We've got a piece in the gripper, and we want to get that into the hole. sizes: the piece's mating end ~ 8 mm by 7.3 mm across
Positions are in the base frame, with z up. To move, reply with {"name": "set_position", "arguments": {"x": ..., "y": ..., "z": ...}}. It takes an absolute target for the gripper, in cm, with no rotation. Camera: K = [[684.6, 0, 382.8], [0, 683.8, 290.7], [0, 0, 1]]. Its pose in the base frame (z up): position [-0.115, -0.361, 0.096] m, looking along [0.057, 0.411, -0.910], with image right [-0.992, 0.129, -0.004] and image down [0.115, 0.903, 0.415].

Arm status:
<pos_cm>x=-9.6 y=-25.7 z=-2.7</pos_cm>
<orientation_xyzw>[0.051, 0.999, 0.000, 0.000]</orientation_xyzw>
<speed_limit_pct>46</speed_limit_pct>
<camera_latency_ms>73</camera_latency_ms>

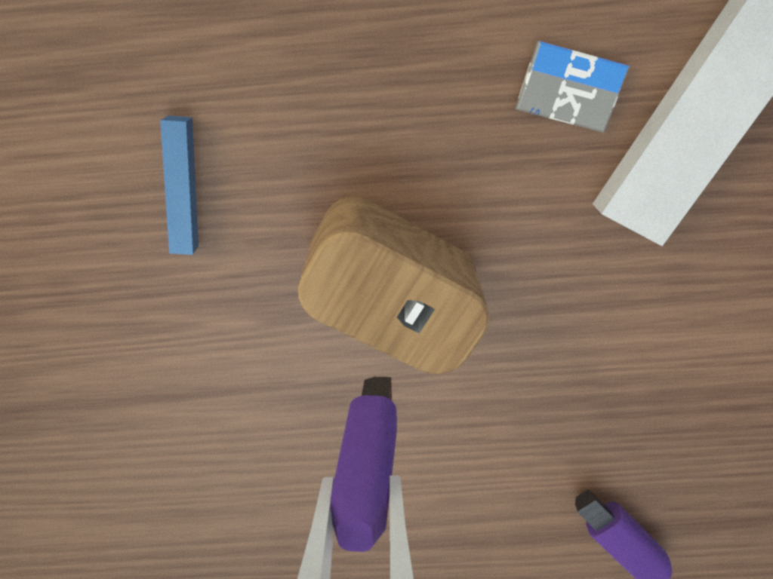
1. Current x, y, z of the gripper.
x=-9.6 y=-25.7 z=-2.7

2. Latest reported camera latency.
73 ms
